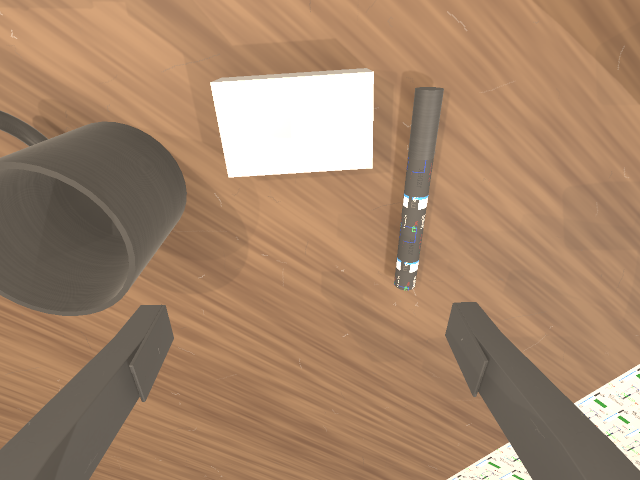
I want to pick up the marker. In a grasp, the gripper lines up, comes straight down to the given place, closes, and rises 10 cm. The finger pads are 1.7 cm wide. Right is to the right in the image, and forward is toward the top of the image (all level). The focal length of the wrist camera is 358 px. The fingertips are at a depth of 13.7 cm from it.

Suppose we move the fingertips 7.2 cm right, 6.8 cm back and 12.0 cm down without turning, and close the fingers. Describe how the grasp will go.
It's held firmly, and lifts cleanly.
